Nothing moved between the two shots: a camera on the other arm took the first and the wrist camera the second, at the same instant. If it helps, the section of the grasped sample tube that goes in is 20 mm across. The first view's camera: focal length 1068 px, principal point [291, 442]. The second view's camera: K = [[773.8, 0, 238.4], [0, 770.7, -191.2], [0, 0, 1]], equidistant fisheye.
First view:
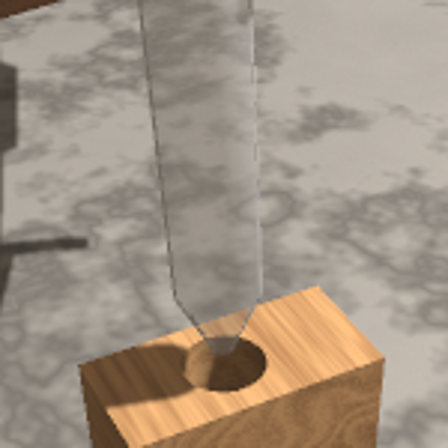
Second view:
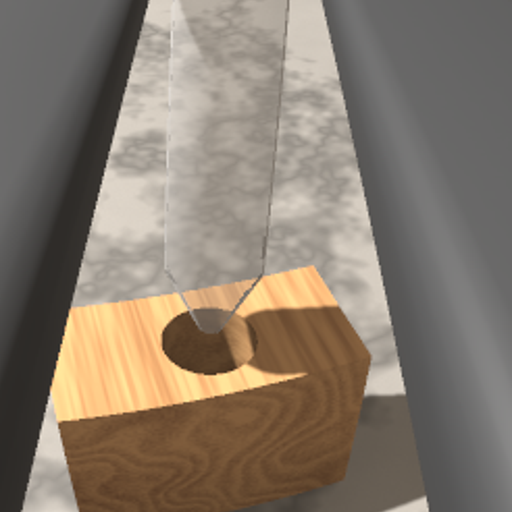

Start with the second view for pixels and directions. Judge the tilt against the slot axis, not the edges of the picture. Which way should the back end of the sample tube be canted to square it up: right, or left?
It should be canted left.
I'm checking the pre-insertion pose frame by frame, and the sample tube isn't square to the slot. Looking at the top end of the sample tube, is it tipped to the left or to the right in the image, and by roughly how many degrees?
To the right, about 2°
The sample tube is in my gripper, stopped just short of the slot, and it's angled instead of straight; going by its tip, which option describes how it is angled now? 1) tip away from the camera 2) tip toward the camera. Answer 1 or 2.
2
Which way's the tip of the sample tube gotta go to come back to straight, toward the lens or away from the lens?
Away
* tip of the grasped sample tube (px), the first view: [222, 347]
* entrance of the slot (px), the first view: [224, 363]
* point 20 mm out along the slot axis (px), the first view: [221, 295]
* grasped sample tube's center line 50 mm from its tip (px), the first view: [208, 166]
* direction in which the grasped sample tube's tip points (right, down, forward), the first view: [0.01, 0.65, 0.76]
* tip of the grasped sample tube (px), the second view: [210, 326]
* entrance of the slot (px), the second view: [209, 340]
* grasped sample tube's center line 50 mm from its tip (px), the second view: [222, 132]
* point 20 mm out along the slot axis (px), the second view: [209, 278]
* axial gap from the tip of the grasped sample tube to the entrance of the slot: 5 mm
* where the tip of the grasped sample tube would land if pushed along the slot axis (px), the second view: [210, 340]
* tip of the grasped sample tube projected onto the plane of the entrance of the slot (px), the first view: [223, 363]
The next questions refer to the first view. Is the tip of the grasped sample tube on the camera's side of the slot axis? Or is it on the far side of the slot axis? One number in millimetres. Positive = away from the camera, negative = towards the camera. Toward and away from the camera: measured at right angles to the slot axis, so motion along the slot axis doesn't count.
0
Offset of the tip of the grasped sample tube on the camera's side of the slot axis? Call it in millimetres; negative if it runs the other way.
0
